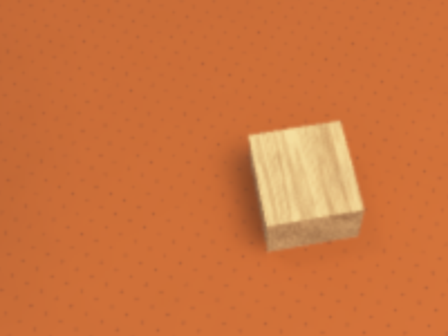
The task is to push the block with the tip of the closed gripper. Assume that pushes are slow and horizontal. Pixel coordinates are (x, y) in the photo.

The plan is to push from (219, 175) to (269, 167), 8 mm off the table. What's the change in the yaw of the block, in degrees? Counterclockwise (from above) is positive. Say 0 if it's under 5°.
-25

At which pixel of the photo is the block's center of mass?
(304, 186)

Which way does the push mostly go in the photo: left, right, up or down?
right
